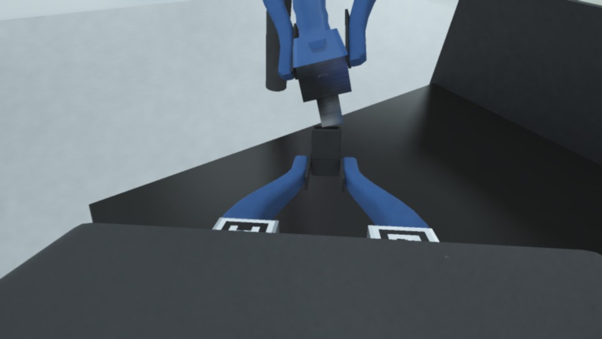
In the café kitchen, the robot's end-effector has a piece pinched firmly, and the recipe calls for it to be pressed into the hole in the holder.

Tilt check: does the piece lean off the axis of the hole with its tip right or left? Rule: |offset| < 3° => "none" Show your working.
Tip at [332, 124]
50 mm back along its center line: [310, 11]
If it were straight, that would be at [337, 7]
The difference has a component of 27.0 px left
At about 2.36 px/mm, that's 27.0 / 2.36 = 11.4 mm
Its tail end leans asin(11.4 / 50) = 13° that way, so its tip points right
Answer: right
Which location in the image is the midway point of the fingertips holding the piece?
[320, 70]
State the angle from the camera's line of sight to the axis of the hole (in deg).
76
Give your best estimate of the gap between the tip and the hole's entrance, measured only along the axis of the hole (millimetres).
1.8
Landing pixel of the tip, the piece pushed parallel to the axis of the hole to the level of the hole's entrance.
[332, 127]
